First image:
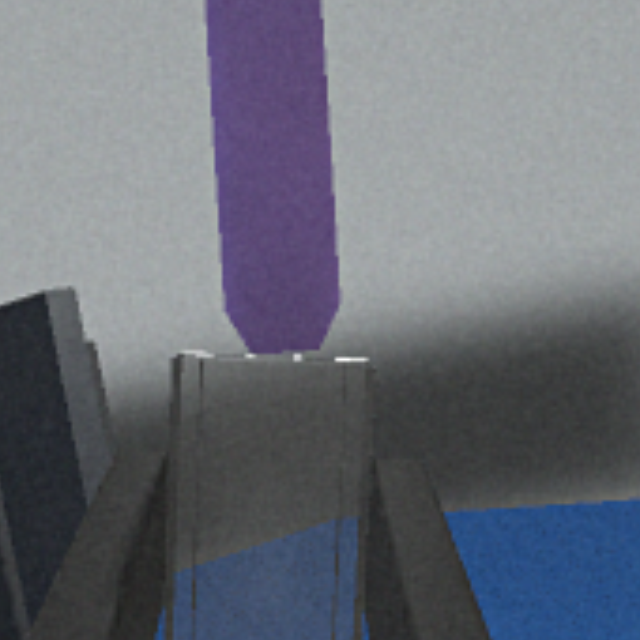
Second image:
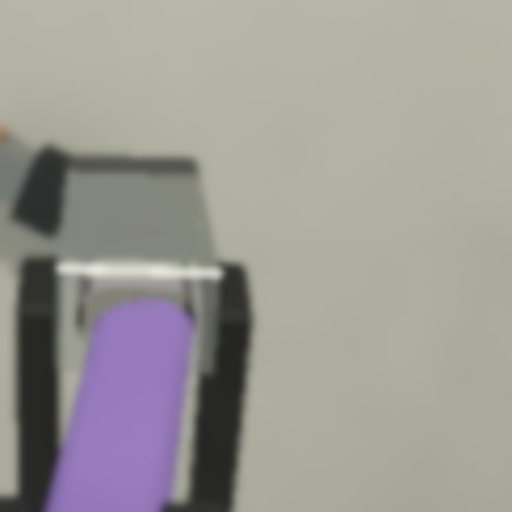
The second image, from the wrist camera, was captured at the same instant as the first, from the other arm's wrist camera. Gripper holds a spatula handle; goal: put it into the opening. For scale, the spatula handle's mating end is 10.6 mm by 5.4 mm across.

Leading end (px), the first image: [285, 350]

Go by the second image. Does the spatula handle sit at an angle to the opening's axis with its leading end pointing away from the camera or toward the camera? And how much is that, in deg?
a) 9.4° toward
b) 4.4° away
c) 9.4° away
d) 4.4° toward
d

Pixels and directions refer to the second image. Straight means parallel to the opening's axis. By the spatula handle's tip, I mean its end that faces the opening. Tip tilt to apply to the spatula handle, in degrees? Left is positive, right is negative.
+6.2°

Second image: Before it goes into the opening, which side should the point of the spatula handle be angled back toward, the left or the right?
It should be angled back toward the left.
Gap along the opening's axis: 1 mm
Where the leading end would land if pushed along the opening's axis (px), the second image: [146, 312]
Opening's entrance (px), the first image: [274, 356]

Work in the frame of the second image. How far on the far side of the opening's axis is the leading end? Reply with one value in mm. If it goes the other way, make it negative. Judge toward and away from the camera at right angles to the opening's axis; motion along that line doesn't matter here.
-1

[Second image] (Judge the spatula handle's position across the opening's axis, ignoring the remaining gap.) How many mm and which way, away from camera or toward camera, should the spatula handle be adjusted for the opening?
1 mm away from the camera.
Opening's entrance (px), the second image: [136, 322]

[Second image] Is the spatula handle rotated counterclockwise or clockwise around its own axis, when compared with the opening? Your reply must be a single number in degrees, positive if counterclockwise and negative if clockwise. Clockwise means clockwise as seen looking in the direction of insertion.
8.1
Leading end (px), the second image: [146, 314]
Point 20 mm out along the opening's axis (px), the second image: [139, 403]
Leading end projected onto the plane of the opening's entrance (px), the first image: [285, 356]
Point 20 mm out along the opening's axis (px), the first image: [282, 135]

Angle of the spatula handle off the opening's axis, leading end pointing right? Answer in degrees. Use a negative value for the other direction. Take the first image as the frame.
5.8

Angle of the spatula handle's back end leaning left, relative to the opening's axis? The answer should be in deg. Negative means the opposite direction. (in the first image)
5.8
